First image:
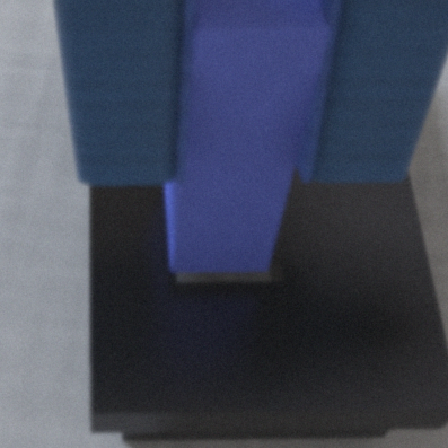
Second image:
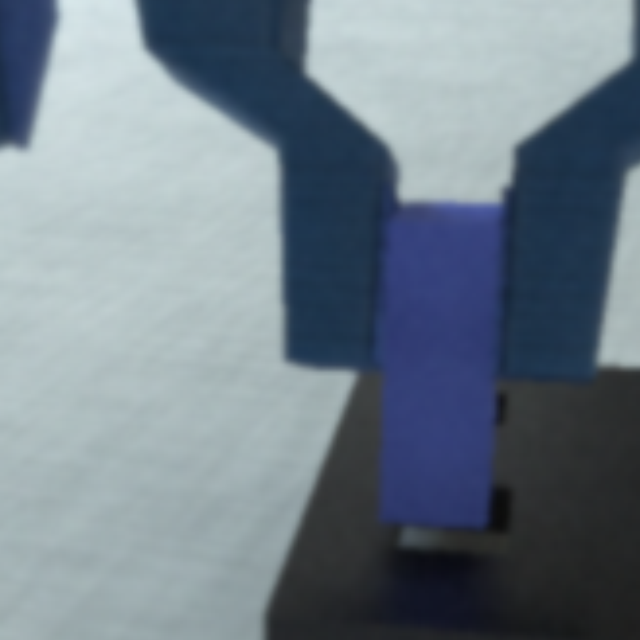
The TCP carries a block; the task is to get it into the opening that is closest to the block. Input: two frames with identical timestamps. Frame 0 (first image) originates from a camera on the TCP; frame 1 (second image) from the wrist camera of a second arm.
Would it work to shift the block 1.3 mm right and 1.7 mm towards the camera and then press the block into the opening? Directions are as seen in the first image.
Not yet. That move goes the wrong way. Swing the block's rear end 6° towards the camera, pivoting on its bottom. Shift the block 1.3 mm right and 1.7 mm away from the camera. Then slide it straight in.
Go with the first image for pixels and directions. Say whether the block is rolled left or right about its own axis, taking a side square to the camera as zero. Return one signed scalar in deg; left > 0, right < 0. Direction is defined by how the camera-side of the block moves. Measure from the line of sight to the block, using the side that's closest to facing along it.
-12
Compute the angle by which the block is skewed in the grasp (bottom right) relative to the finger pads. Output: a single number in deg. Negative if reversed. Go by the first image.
0
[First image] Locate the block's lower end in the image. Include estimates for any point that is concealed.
(213, 223)
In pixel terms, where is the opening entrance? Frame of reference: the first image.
(224, 223)
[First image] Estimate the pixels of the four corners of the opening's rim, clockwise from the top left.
(170, 169), (268, 168), (283, 280), (177, 282)
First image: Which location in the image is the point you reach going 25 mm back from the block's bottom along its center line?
(244, 30)
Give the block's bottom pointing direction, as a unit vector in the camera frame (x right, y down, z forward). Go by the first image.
[0.00, 0.55, 0.84]
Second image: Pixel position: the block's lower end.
(437, 503)
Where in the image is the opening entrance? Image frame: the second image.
(453, 514)
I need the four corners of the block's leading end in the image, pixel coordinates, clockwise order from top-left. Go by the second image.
(395, 478), (491, 485), (484, 530), (379, 523)
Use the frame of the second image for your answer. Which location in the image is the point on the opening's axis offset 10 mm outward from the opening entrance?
(456, 426)
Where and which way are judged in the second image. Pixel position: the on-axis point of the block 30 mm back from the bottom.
(449, 212)
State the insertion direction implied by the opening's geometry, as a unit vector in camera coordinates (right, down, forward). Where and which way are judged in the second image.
[0.02, 0.92, 0.39]
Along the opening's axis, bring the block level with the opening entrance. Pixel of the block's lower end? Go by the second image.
(436, 519)
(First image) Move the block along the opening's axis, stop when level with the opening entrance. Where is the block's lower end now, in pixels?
(211, 233)
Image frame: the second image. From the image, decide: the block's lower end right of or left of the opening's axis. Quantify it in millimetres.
left, 1.7 mm
